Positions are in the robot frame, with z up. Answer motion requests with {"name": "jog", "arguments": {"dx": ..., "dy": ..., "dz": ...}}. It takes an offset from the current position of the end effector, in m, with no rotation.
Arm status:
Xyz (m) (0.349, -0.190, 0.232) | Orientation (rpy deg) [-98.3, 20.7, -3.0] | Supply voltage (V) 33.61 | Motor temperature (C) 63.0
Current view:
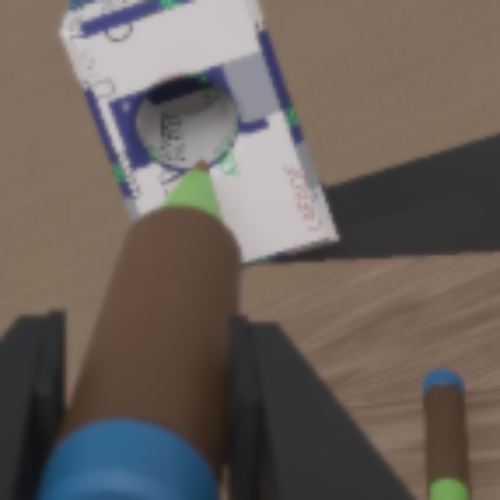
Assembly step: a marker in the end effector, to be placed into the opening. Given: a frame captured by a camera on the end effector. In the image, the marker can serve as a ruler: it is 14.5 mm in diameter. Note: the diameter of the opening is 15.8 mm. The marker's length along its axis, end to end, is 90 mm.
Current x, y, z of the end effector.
(0.349, -0.190, 0.232)
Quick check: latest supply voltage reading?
33.61 V
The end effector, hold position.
{"name": "jog", "arguments": {"dx": 0.000, "dy": 0.000, "dz": 0.000}}
